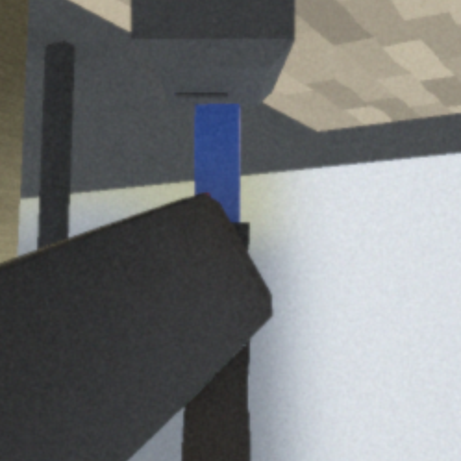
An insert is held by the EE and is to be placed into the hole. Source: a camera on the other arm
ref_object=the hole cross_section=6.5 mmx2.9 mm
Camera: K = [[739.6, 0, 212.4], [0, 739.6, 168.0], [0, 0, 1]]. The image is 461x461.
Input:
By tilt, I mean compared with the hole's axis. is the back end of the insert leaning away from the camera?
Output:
no
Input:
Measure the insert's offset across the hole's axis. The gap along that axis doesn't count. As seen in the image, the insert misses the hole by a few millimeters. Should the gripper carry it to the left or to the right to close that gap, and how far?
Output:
To the left, 2.3 mm
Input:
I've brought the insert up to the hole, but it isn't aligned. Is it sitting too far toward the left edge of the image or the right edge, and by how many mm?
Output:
The right edge, 2.3 mm
